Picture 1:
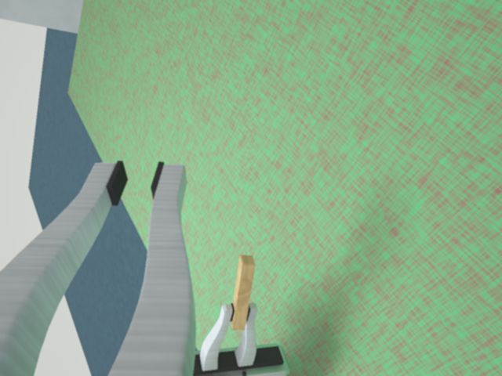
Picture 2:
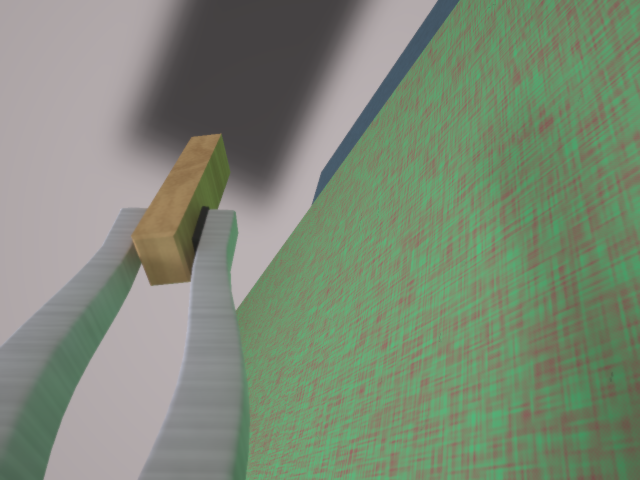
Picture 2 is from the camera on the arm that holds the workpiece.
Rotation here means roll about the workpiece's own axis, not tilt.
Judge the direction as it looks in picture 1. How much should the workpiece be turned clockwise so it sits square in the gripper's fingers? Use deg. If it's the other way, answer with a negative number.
-7.7
